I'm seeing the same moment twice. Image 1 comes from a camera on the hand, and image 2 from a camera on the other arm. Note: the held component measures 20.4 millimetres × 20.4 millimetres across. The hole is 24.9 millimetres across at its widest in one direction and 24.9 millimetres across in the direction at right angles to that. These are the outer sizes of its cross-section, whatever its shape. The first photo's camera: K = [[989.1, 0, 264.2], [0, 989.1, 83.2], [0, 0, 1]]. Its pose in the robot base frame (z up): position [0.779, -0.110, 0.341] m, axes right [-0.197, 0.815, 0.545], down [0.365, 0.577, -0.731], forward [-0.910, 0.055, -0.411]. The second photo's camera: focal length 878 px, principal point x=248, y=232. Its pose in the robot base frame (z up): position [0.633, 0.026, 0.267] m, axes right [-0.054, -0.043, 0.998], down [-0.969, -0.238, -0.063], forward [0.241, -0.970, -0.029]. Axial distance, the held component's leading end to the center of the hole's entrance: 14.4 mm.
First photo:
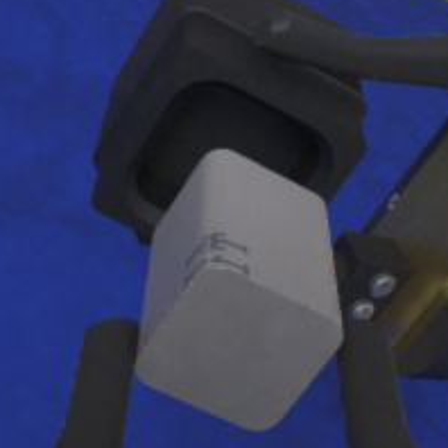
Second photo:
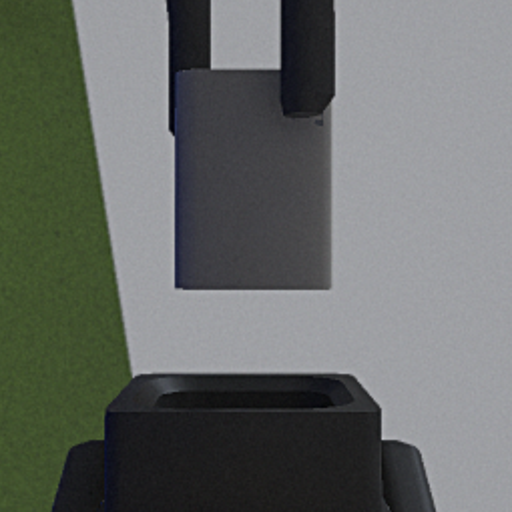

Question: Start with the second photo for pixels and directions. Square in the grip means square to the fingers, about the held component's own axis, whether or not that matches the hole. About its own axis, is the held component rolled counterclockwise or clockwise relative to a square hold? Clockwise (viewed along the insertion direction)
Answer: clockwise
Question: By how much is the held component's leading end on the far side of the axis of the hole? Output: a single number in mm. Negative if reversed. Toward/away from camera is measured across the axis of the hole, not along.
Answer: -2
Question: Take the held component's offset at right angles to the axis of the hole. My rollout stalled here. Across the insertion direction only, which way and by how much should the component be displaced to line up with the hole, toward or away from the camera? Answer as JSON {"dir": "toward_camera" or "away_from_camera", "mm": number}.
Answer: {"dir": "away_from_camera", "mm": 2}
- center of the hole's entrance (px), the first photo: x=227, y=175
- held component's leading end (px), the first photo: x=239, y=224
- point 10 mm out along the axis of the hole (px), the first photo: x=226, y=209
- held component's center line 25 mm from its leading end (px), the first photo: x=238, y=336
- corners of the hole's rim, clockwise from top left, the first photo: x=198, y=79, x=334, y=151, x=254, y=262, x=122, y=198
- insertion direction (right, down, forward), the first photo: [-0.02, -0.43, 0.90]
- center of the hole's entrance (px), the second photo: x=244, y=390
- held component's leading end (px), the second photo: x=253, y=286
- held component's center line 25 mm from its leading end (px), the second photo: x=253, y=105
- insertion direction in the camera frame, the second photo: [0.00, 1.00, -0.02]
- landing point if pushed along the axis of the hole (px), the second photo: x=253, y=391
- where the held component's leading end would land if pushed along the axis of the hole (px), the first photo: x=239, y=173
